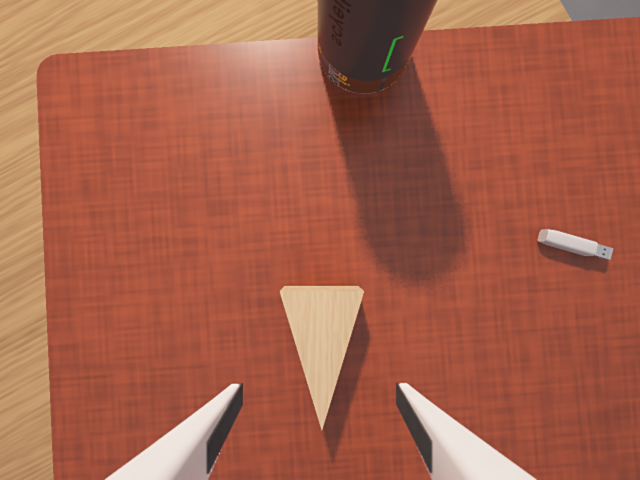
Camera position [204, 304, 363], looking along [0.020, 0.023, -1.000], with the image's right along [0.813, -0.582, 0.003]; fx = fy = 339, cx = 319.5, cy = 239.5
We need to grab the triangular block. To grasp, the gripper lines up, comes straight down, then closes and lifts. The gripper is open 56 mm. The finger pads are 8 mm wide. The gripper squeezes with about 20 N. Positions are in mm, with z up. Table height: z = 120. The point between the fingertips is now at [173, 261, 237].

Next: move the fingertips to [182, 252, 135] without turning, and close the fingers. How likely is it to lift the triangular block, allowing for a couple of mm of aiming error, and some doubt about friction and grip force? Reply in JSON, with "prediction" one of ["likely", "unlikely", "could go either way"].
{"prediction": "could go either way"}

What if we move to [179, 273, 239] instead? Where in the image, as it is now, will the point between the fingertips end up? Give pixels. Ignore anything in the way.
[313, 360]

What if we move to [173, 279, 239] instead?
[290, 355]
